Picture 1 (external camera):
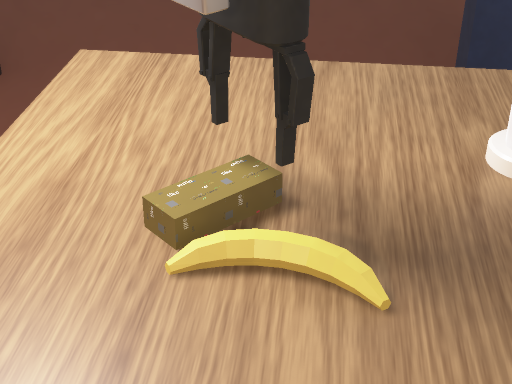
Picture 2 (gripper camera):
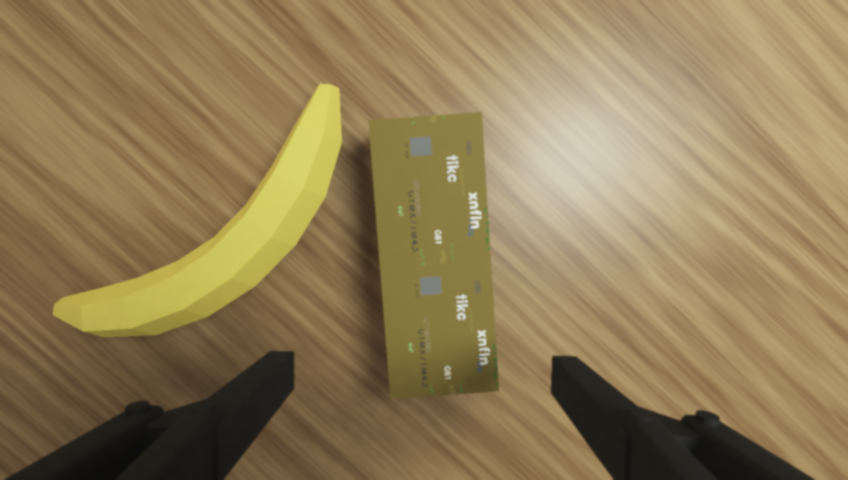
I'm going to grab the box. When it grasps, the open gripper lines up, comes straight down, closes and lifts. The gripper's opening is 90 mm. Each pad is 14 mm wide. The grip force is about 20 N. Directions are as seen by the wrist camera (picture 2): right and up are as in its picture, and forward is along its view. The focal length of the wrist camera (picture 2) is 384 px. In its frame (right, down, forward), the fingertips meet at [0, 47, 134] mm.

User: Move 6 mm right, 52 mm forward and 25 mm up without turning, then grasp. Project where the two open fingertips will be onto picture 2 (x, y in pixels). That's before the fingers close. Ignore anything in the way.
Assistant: [343, 281] and [528, 284]

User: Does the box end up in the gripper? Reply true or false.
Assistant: true
